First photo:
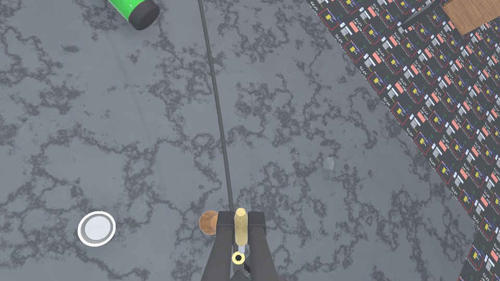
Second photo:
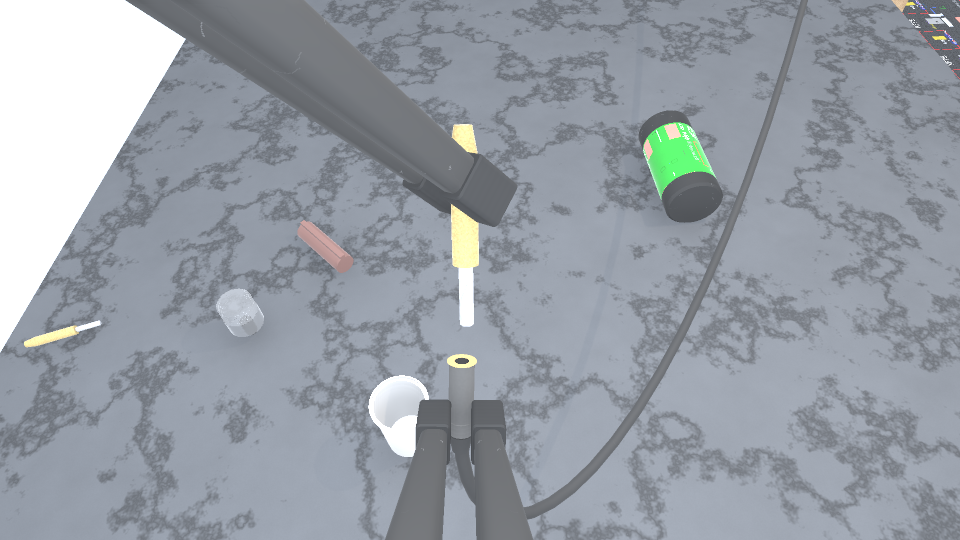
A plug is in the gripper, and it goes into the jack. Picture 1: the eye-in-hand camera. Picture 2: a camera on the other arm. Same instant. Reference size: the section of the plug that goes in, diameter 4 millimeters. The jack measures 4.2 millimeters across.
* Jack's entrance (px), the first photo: [238, 257]
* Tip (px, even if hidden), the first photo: [241, 251]
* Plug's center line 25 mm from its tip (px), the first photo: [241, 235]
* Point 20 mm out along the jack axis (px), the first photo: [238, 246]
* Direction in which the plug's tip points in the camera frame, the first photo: [-0.01, 0.64, 0.77]
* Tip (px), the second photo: [466, 325]
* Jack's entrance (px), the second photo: [461, 361]
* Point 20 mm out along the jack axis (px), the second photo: [462, 296]
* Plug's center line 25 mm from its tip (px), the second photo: [465, 239]
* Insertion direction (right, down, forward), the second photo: [-0.02, 0.95, 0.31]
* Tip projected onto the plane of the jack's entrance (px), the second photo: [466, 363]
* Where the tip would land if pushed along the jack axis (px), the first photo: [241, 257]

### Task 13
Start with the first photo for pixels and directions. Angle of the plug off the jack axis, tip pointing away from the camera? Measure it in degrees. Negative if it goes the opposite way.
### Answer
+1

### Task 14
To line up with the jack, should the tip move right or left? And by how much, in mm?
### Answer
2.0 mm left

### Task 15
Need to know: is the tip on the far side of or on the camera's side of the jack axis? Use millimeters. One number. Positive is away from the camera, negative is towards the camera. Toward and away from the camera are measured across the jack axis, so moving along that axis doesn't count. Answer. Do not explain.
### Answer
+0.1

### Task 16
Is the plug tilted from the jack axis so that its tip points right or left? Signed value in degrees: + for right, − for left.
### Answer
+2

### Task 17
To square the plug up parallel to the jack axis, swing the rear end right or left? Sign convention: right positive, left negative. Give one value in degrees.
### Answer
+2

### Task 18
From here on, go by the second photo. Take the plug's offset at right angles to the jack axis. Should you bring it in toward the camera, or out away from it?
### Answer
Out away from it

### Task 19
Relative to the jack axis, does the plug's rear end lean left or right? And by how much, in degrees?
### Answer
2 degrees left

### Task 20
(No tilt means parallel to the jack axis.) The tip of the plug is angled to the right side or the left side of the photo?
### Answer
It is angled to the right side.
